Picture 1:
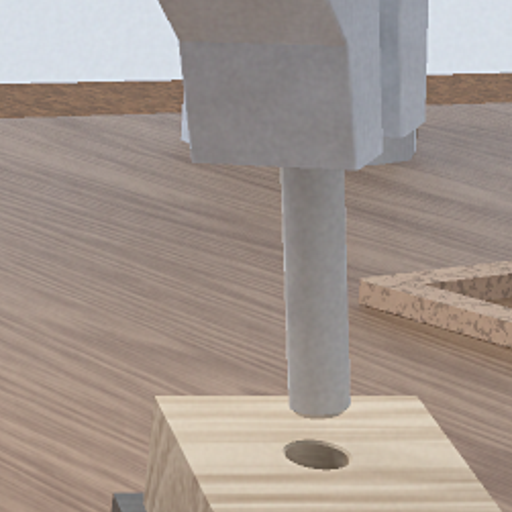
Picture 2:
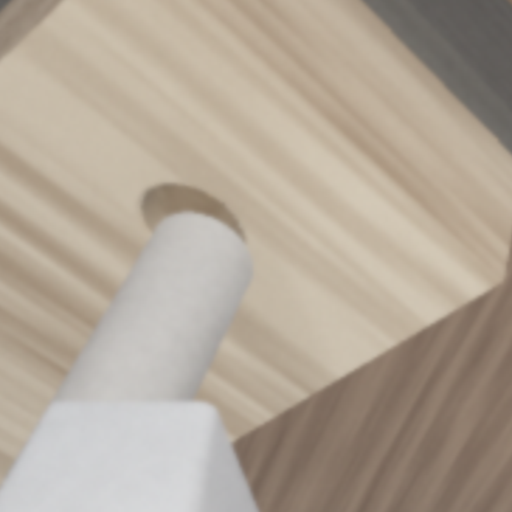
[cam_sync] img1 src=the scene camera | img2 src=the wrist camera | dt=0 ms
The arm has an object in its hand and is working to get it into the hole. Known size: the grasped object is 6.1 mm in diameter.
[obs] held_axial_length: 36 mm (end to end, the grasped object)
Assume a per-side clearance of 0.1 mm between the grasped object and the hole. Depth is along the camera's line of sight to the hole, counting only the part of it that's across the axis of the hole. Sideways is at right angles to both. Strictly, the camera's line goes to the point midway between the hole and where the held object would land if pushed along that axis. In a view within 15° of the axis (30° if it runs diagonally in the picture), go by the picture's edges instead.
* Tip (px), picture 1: [319, 411]
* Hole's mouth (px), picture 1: [317, 454]
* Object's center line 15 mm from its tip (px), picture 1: [315, 264]
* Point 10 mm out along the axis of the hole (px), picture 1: [330, 360]
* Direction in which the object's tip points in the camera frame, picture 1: [0.04, 0.95, 0.31]
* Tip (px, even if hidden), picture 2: [206, 251]
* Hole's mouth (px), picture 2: [191, 227]
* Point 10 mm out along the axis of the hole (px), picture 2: [149, 332]
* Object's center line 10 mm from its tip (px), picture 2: [158, 340]
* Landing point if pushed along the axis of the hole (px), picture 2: [220, 215]
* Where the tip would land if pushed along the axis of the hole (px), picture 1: [315, 444]

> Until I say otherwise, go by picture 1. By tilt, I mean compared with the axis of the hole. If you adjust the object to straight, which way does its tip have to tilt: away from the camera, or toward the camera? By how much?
Away from the camera, 4 degrees

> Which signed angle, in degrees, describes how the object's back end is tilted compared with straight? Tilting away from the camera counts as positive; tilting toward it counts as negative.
+4°

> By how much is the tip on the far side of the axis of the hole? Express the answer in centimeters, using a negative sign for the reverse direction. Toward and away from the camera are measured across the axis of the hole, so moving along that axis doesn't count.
0.2

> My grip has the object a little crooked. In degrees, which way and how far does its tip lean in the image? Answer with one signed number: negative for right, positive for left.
-9°

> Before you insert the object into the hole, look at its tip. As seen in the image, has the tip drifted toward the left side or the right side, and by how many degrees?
The right side, 9 degrees
